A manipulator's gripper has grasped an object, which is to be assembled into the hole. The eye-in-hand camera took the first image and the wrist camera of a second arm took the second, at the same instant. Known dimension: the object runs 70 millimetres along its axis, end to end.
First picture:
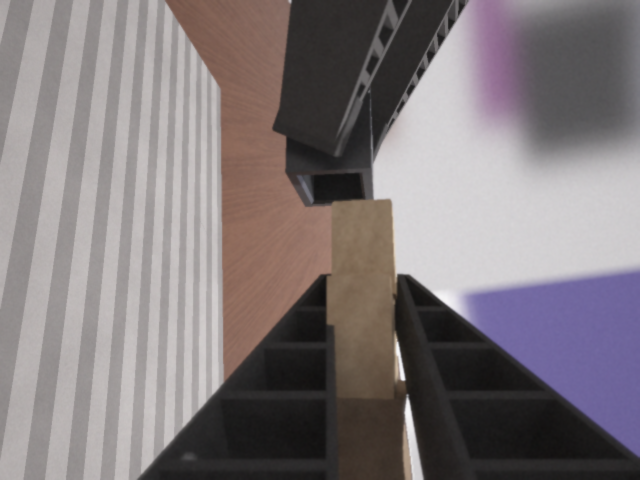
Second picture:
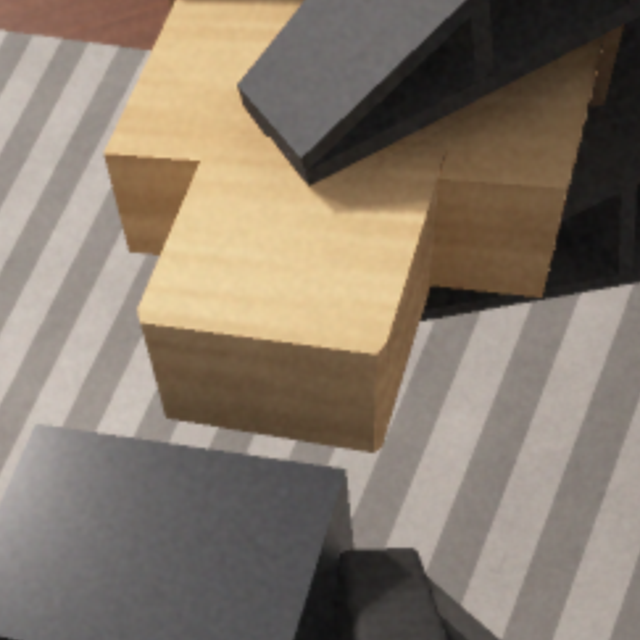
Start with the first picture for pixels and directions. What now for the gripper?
Twist the object 2.9° clockwise, as seen from its back end. Move the object 9 mm left and 5 mm farther from the camera. Then slide it straight in.
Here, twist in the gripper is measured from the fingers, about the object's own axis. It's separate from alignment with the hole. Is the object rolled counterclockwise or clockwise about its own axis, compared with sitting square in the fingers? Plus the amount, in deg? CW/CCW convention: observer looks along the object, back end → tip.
counterclockwise, 10.3°
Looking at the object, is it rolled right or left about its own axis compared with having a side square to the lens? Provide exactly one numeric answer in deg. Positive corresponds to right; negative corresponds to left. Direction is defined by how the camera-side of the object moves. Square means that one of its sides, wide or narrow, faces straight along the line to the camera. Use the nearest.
-4.9
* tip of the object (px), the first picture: (365, 212)
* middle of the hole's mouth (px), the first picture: (334, 189)
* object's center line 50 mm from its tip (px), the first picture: (369, 396)
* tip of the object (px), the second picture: (260, 389)
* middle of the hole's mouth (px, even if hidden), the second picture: (203, 511)
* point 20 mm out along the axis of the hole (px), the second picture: (258, 359)
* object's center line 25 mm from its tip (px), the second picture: (327, 201)
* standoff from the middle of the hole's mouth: 9 mm
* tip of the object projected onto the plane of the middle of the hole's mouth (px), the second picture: (232, 466)
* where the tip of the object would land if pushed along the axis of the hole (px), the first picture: (364, 182)
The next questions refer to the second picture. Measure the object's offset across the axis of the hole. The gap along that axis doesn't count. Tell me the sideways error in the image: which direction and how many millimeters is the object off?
Right, 1 mm
